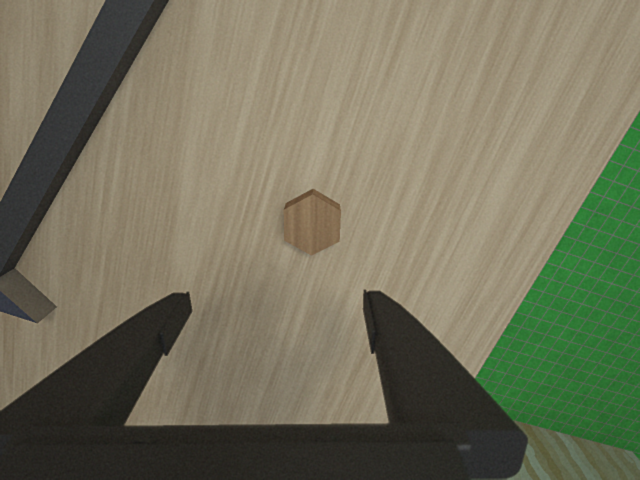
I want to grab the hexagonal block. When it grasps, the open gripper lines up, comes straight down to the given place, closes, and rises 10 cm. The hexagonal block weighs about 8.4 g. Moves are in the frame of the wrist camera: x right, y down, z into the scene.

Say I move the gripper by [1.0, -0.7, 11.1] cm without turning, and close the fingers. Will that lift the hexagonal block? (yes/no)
no

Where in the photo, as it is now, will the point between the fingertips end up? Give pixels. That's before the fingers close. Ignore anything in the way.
[312, 262]

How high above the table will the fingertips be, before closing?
0.5 cm

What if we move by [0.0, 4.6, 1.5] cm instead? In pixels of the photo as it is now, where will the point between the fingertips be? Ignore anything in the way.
[281, 408]
